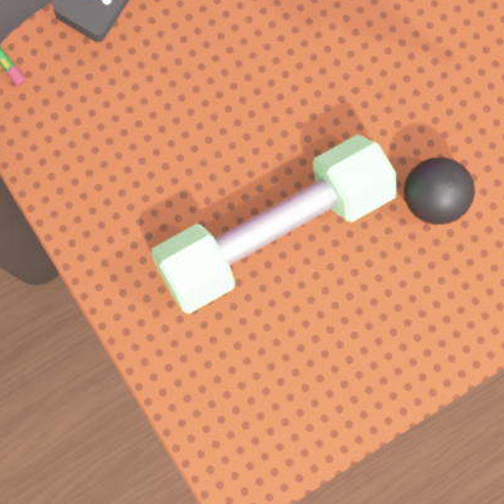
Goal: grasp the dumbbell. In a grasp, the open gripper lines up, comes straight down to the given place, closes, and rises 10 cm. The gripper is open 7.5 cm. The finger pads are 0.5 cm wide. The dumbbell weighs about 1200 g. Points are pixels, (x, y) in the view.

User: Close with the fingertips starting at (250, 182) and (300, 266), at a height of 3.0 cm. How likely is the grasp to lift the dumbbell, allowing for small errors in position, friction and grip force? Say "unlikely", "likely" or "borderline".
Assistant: unlikely
